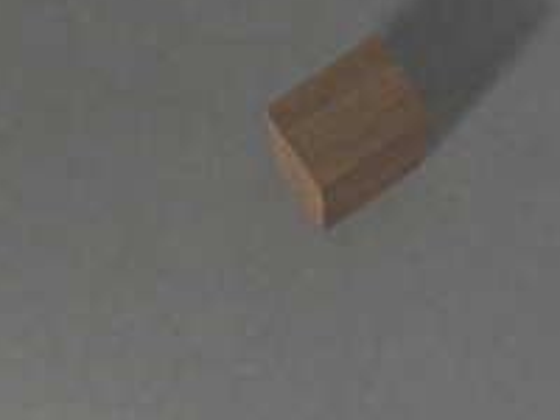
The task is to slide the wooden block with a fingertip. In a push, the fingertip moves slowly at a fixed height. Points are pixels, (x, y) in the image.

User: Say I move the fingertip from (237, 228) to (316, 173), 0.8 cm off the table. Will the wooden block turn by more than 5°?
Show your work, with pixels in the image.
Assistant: In the image, it goes mostly right.
The center of mass is at (348, 139). Projected to the push's height, it's at (347, 150).
The push's line passes through the center of mass.
Pushing right, through the center of mass, slides it with almost no turn.
Answer: No
